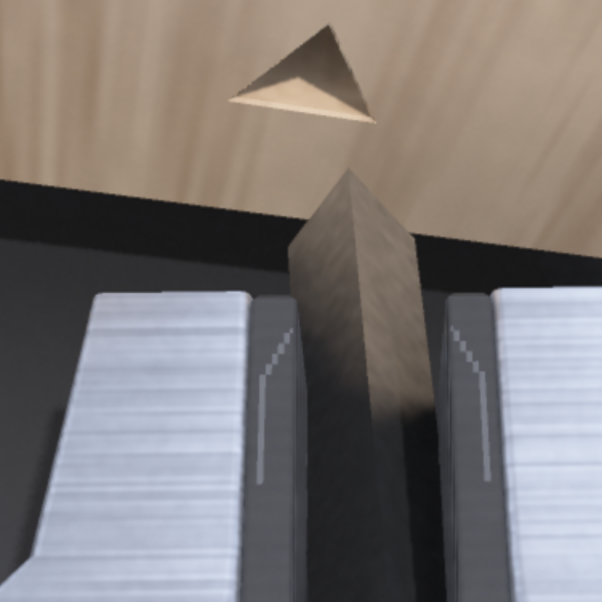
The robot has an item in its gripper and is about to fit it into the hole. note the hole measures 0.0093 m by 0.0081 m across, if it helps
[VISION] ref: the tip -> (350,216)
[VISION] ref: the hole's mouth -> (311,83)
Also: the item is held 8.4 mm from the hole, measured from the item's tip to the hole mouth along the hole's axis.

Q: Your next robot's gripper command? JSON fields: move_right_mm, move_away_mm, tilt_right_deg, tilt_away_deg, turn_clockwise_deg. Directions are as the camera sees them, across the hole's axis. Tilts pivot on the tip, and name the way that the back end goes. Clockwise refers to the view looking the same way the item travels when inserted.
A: {"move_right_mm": -2.5, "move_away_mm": -2.7, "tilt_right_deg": -4, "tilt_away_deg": 6, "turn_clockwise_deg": 14}
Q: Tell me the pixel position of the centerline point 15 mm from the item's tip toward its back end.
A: (368,412)
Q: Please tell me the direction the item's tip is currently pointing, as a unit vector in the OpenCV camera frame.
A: [-0.08, -0.85, 0.51]
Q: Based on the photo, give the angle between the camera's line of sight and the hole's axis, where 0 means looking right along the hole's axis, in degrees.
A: 50.1 degrees
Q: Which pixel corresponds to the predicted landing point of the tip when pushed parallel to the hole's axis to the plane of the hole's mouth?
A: (349,111)
